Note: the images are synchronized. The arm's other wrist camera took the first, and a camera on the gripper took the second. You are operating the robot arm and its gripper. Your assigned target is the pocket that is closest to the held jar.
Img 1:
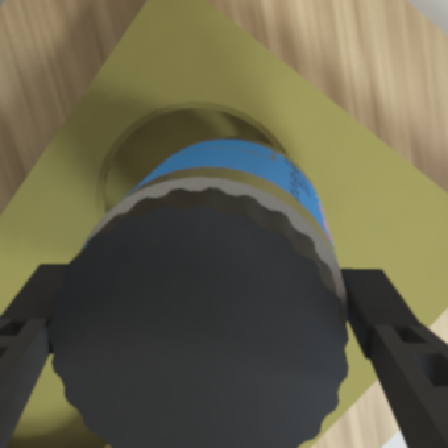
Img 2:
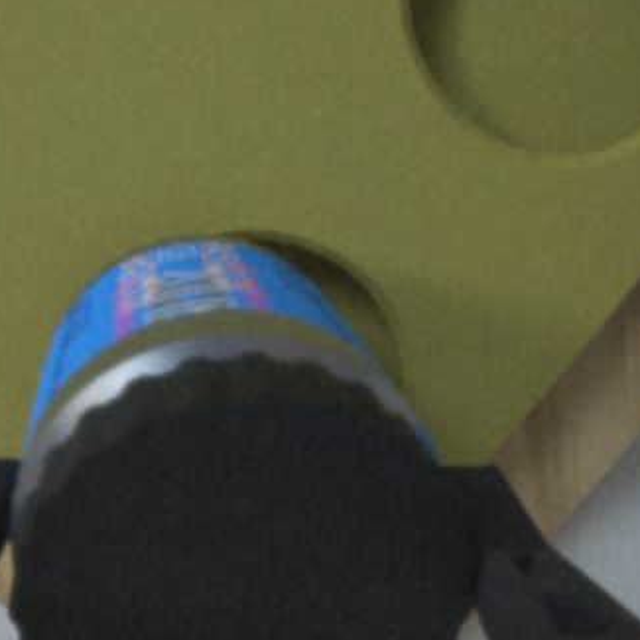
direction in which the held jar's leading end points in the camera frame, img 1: [0.12, -0.24, 0.96]
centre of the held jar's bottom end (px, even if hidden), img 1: (230, 226)
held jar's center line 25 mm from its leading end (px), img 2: (210, 440)
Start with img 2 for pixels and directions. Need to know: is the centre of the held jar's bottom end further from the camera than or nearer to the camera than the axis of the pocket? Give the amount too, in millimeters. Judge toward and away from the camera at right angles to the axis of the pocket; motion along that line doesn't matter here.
4.4 mm nearer
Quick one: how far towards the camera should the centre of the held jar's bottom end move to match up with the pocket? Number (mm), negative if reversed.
-4.4
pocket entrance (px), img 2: (252, 393)
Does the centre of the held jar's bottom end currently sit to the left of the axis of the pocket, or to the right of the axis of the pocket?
left
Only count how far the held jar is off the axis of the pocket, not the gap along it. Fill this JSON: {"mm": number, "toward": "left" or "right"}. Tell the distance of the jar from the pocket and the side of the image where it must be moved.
{"mm": 9.7, "toward": "right"}
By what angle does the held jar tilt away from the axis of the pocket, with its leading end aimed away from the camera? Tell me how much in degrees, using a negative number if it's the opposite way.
-2
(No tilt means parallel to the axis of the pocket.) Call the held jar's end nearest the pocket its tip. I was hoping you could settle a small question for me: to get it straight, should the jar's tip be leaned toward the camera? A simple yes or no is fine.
No
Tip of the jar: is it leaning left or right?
Left.
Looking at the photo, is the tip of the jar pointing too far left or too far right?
It's pointing too far left.
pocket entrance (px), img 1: (197, 204)
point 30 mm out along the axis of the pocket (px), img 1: (193, 241)
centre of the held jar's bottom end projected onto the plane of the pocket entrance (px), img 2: (199, 369)
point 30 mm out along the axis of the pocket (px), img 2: (255, 459)
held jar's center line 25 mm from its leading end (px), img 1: (221, 257)
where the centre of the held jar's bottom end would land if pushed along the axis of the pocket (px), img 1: (229, 219)
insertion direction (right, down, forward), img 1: [0.01, -0.29, 0.96]
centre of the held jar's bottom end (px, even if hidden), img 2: (197, 381)
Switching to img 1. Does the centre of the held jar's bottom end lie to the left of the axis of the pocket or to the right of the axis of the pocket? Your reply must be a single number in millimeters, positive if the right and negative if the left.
9.7
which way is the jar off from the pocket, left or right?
right
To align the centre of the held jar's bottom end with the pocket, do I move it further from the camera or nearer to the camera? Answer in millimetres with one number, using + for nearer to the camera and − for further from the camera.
4.6
